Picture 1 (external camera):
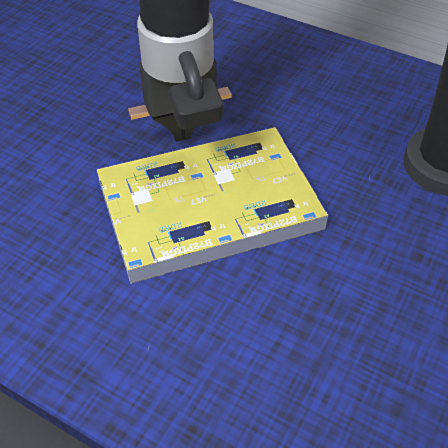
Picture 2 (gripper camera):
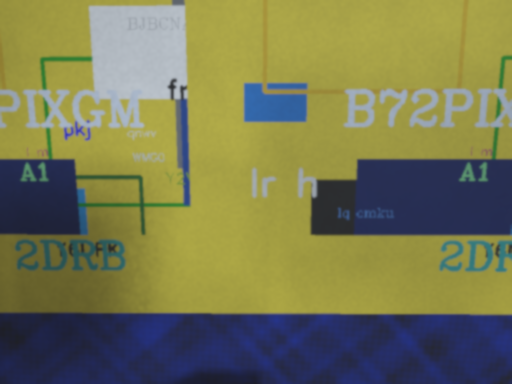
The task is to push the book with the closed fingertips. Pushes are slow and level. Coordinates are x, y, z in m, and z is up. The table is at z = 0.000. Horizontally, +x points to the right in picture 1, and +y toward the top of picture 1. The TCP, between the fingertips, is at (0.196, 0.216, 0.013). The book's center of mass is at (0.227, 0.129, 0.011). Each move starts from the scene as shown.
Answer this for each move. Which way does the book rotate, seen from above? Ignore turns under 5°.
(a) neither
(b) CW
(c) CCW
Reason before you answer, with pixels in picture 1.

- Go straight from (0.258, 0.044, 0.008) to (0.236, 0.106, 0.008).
Center of mass: (209, 198)
Path: (241, 268) to (218, 218)
Looking along the push, its line passes 0.002 m right of the center of mass.
That leaves almost no lever to turn it.
Answer: a

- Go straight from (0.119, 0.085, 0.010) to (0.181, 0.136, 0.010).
Center of mass: (209, 198)
Path: (98, 232) to (165, 194)
Looking along the push, its line passes 0.035 m left of the center of mass.
Pushing on the left turns it clockwise.
Answer: b
